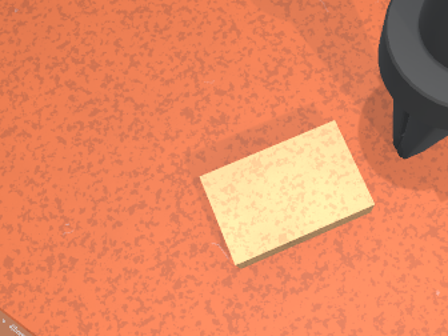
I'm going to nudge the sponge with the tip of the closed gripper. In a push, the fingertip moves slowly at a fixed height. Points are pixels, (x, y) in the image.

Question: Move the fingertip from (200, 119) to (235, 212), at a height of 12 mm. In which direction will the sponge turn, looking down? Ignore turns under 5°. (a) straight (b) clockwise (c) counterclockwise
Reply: c
